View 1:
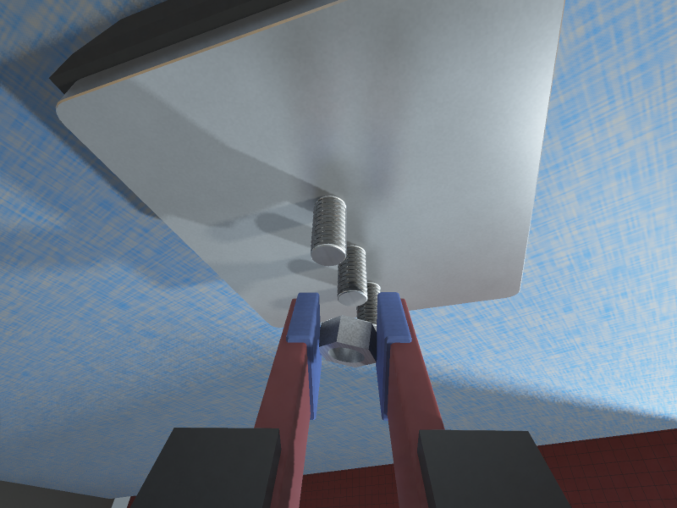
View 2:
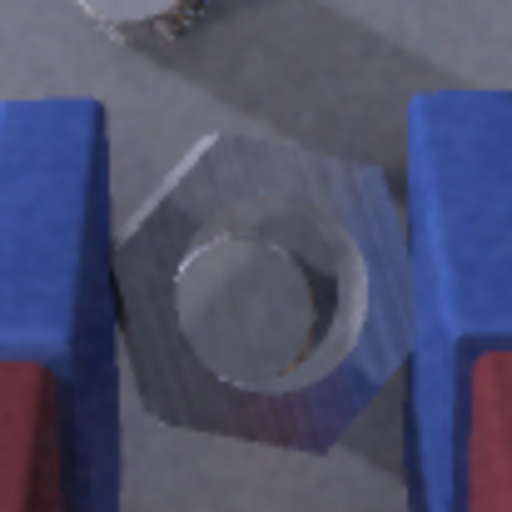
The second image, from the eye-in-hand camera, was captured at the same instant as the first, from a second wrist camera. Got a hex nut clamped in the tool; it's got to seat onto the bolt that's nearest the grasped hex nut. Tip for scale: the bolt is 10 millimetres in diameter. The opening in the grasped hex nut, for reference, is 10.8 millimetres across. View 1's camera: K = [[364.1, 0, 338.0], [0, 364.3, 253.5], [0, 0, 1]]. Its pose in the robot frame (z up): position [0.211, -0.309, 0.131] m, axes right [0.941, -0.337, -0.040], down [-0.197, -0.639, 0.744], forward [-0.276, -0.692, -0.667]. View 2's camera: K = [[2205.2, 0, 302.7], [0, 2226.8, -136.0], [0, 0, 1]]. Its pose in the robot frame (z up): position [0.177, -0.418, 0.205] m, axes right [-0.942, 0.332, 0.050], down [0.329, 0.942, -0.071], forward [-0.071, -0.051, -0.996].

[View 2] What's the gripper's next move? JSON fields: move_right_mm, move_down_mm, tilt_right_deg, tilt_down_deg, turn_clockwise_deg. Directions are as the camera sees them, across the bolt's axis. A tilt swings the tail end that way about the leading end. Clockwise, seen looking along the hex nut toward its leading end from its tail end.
{"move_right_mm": -0.6, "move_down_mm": 1.9, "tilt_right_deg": -9, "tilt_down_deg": 0, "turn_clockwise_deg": 0}
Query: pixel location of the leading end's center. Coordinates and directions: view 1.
(350, 329)
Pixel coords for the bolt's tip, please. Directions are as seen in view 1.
(352, 299)
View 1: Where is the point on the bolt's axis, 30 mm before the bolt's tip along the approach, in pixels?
(353, 396)
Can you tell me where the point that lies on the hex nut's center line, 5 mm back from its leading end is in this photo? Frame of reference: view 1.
(348, 344)
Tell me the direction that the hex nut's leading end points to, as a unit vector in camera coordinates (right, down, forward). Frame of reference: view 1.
[0.17, -0.79, 0.59]
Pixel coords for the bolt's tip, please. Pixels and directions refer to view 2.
(239, 313)
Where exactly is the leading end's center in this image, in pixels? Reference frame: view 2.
(249, 288)
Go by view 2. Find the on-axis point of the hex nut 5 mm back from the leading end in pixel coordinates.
(262, 290)
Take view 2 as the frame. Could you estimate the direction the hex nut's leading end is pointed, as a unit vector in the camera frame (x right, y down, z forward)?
[-0.18, 0.15, 0.97]
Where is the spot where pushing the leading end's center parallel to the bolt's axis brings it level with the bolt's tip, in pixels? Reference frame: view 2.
(249, 283)
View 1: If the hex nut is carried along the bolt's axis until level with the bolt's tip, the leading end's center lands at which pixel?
(350, 302)
